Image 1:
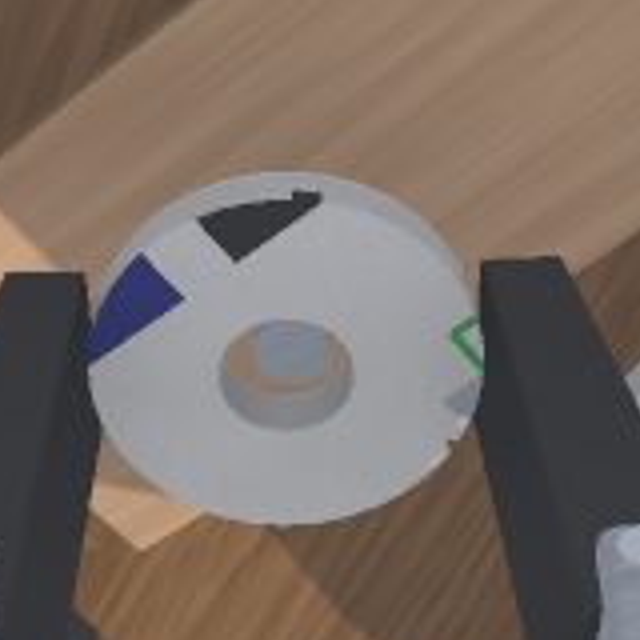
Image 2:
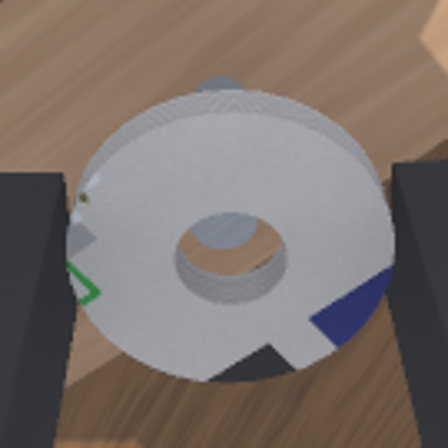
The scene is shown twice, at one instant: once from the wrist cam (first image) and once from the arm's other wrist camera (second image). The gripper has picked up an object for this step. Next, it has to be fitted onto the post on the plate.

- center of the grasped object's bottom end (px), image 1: (285,342)
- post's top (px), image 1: (293,351)
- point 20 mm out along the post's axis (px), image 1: (296,457)
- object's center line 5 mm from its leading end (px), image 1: (286,366)
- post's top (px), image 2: (223,221)
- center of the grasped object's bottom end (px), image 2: (229,231)
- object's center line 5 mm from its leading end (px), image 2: (230,251)
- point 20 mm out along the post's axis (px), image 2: (225,308)
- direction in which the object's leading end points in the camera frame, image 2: [-0.03, -0.39, 0.92]
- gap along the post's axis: 0.02 cm
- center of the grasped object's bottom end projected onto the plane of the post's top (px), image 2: (229,230)
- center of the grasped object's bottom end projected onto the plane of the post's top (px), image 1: (285,341)

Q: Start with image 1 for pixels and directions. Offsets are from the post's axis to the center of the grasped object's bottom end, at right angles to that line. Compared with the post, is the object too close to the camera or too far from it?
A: Too close

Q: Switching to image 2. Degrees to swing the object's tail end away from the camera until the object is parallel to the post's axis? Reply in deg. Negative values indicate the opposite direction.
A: 0

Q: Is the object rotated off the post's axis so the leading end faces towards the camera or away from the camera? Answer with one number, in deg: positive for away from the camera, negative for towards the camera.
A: 0
